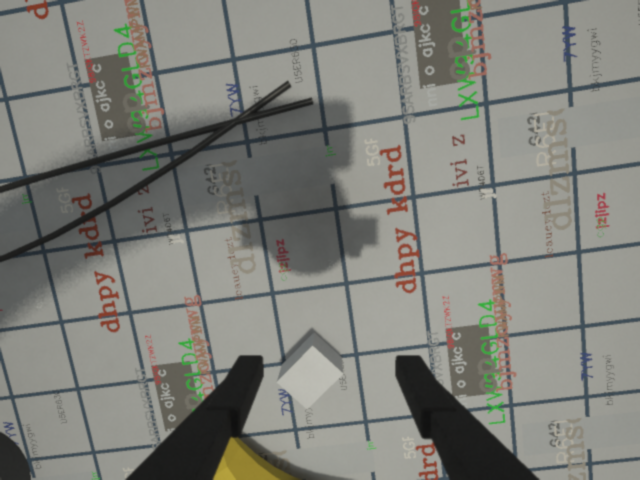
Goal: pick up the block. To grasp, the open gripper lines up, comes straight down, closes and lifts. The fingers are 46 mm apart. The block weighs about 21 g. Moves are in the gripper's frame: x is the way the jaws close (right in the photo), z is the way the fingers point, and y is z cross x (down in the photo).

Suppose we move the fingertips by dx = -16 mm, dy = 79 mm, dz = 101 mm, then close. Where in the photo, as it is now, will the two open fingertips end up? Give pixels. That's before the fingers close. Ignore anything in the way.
(279, 386) and (338, 386)

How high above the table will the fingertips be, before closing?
7 mm

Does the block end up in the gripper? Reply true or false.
false

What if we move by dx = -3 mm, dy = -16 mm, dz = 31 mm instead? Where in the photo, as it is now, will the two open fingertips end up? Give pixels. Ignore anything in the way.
(271, 295) and (370, 295)
